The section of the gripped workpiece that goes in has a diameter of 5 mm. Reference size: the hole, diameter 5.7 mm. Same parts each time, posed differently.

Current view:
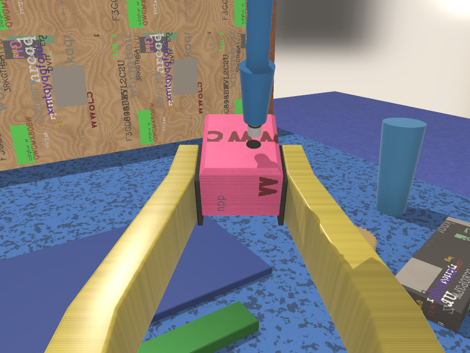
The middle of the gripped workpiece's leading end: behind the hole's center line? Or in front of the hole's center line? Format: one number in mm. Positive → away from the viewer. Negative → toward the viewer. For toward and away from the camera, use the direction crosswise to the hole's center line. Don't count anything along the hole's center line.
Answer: -2.0
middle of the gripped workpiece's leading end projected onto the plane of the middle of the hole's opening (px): (253, 147)
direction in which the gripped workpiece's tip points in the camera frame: [0.00, 0.74, 0.67]
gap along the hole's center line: 6.2 mm

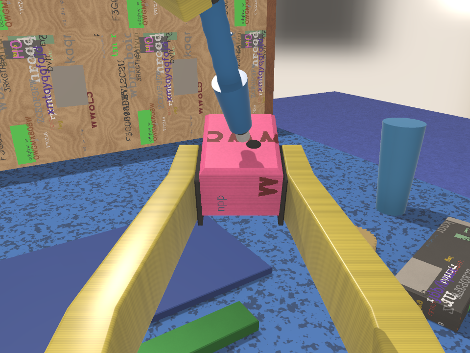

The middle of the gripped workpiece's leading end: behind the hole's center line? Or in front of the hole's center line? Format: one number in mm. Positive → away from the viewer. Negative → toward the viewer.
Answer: -1.7
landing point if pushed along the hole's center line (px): (243, 146)
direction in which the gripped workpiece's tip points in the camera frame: [0.19, 0.60, 0.78]
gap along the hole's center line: 4.2 mm
